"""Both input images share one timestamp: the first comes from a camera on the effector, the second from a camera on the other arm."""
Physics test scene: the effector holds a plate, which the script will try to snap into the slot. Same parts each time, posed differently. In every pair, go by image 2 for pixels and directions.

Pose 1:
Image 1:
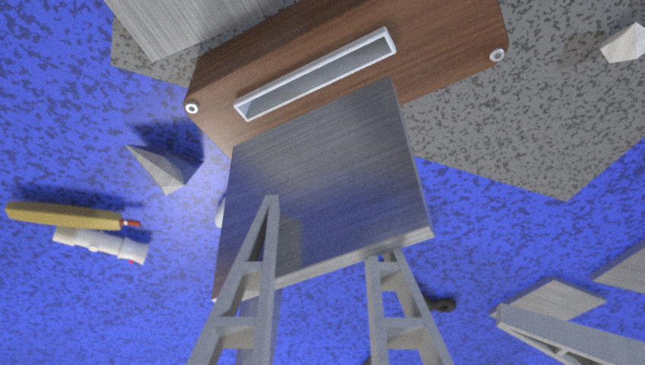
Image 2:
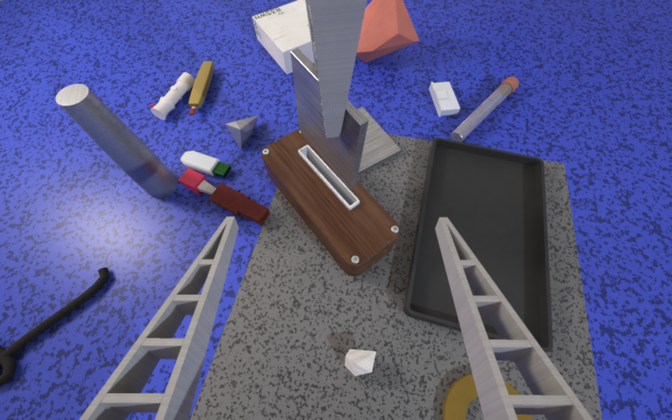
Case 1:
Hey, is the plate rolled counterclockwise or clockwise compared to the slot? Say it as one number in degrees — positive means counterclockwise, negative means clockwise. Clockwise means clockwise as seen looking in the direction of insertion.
-2
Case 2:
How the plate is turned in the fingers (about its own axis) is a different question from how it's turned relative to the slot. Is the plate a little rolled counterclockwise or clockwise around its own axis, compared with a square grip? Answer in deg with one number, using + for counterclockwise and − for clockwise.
+28
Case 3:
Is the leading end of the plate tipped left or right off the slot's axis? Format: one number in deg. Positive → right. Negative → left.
-2
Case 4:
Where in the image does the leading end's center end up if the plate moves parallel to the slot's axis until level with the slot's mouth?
(327, 174)
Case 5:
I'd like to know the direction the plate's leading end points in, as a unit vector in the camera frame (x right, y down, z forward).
[-0.04, 0.43, 0.90]

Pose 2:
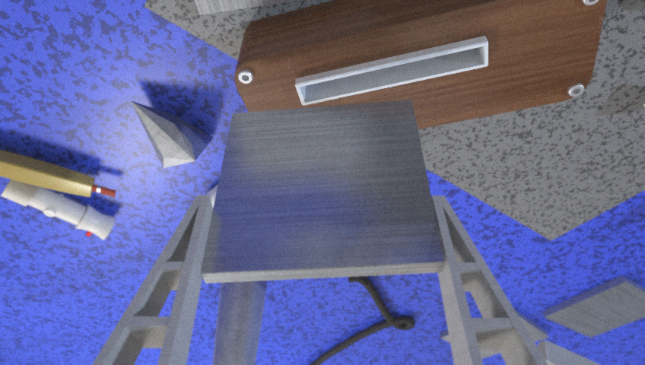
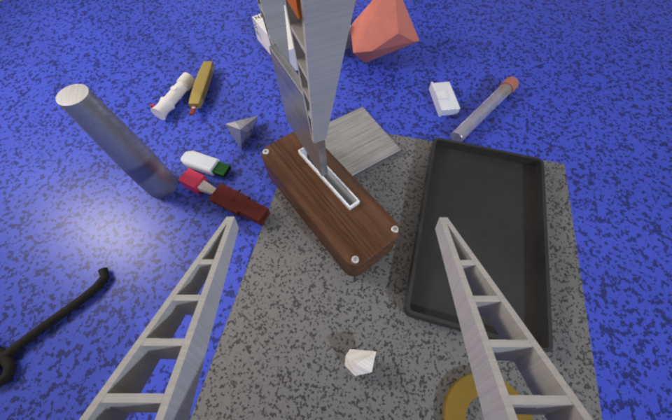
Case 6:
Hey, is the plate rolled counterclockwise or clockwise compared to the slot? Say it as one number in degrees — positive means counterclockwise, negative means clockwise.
-9
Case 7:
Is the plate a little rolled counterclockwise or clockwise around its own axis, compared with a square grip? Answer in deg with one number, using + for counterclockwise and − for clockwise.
+6
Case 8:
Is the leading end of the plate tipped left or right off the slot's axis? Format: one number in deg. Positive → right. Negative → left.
+1
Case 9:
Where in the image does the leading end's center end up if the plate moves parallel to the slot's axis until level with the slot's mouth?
(307, 154)
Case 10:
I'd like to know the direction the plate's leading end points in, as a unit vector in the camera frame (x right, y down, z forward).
[0.03, 0.45, 0.89]
